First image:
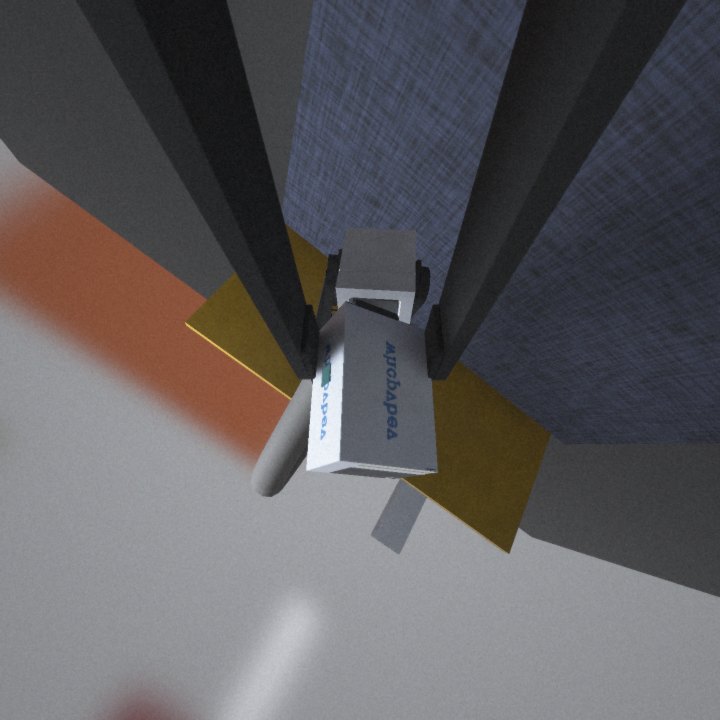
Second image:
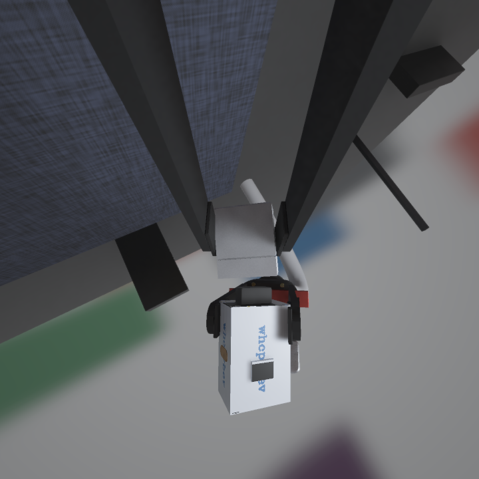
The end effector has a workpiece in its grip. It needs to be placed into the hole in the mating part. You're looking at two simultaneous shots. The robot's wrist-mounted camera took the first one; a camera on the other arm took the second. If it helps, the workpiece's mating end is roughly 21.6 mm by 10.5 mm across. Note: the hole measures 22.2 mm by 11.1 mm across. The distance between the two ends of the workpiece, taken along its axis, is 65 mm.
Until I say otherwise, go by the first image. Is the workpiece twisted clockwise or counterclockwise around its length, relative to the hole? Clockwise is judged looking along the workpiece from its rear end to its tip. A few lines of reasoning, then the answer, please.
Across its tip, its midline runs from (351, 305) to (391, 319)
Matched to the hole, that would run from (348, 312) to (395, 312)
So it's rolled about 32° clockwise
Answer: clockwise
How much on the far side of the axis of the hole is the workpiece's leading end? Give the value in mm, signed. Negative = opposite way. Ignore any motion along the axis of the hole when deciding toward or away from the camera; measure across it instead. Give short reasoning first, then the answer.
The first image: tip at (371, 312), hole at (374, 307)
The second image: tip at (253, 287), hole at (249, 274)
Let g be the gap along the axis, d the offset away from the first image's camera, and s the offset to the right in the first image
s ≈ -1.0 mm
In the first image it looks 2.1 mm out along the axis: 0.76 g + 0.65 d = 2.1
In the second image it looks 8.0 mm out along the axis: 0.99 g + 0.11 d - 0.01 s = 8.0
Solving: g = 8.9 mm, d = -7.1 mm
Answer: -7.1
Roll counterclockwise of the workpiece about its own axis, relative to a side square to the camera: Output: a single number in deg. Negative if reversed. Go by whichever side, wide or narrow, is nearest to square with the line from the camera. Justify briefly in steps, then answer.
Across its tip, its midline runs from (351, 305) to (391, 319)
Square to the camera, that would run from (348, 312) to (395, 312)
So it's rolled about 32° clockwise
Answer: -32
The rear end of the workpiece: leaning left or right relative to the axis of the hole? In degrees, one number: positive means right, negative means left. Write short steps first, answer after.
Tip at (371, 312)
50 mm back along its center line: (371, 427)
If it were straight, that would be at (361, 422)
The difference has a component of 10.8 px right
At about 2.81 px/mm, that's 10.8 / 2.81 = 3.8 mm
Its rear end leans asin(3.8 / 50) = 4° that way, so its tip points left
Answer: 4
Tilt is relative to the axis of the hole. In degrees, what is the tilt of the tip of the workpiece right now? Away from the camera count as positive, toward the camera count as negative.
-5°
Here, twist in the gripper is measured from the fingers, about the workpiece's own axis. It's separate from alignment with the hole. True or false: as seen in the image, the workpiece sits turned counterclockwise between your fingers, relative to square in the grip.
False
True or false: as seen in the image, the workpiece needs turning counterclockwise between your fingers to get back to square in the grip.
True
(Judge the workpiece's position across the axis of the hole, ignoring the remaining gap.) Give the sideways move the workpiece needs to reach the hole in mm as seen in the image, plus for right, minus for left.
+1.0 mm
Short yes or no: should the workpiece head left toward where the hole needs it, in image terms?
No
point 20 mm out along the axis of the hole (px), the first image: (371, 343)
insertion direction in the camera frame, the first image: [0.09, -0.85, 0.52]
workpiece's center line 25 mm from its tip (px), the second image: (253, 327)
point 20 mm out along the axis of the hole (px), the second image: (252, 307)
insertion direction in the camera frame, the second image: [-0.07, -1.00, 0.06]
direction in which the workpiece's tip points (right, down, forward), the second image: [0.02, -0.99, 0.13]
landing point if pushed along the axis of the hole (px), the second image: (252, 273)
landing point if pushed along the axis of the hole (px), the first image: (373, 297)
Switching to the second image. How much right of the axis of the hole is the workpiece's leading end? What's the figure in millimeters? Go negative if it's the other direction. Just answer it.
1.7
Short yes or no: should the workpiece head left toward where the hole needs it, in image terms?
Yes
